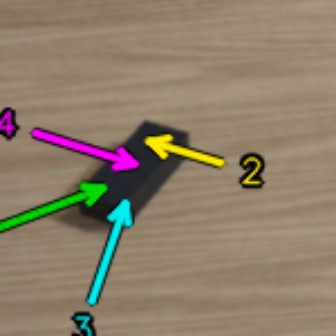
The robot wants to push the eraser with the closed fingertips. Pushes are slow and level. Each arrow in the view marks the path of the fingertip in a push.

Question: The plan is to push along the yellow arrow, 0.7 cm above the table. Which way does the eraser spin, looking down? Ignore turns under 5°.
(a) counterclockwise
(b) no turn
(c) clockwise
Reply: a
